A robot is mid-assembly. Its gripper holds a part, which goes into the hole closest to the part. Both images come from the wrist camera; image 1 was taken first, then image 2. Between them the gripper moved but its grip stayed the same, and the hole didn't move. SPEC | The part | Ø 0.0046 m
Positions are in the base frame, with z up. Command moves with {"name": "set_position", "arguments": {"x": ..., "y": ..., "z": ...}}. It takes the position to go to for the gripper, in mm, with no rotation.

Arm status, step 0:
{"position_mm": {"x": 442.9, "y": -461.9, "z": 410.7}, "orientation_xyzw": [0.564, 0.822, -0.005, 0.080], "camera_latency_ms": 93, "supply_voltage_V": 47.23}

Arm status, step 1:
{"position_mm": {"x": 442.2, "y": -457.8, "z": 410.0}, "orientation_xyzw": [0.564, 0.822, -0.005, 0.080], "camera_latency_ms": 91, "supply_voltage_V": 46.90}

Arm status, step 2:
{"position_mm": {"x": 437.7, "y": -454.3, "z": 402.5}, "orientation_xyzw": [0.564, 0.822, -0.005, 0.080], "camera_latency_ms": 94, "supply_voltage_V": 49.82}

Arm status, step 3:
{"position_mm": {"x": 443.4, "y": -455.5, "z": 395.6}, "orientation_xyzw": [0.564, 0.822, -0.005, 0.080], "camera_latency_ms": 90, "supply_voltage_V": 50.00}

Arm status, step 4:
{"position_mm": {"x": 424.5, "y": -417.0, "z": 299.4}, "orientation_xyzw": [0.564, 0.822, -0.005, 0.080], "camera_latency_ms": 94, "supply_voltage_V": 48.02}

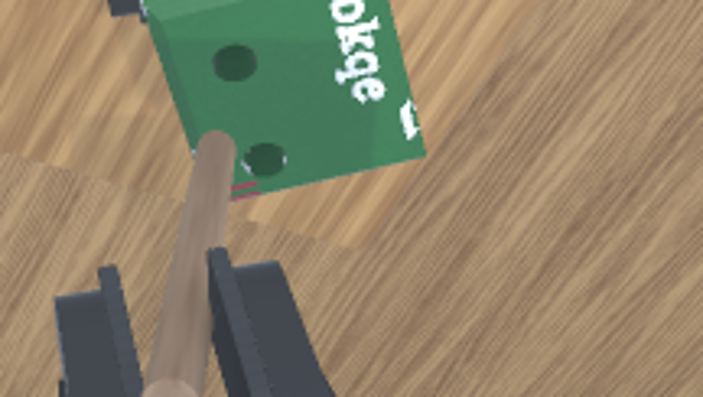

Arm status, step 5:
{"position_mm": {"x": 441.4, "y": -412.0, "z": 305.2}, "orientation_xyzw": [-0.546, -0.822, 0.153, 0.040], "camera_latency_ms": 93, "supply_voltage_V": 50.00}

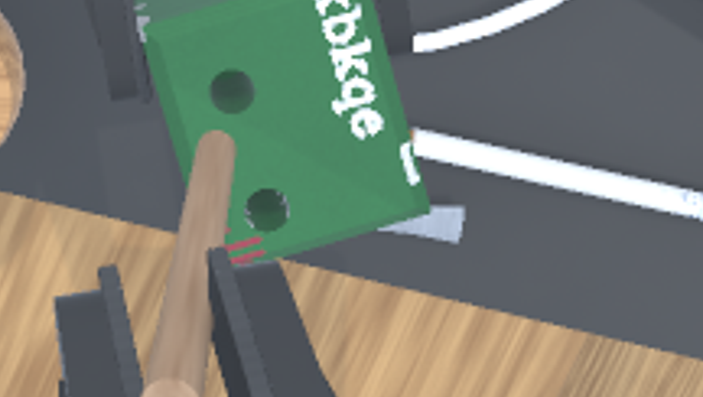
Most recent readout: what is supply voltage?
50.00 V
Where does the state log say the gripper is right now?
{"x": 441.4, "y": -412.0, "z": 305.2}
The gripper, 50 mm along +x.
{"name": "set_position", "arguments": {"x": 491.4, "y": -412.0, "z": 305.2}}
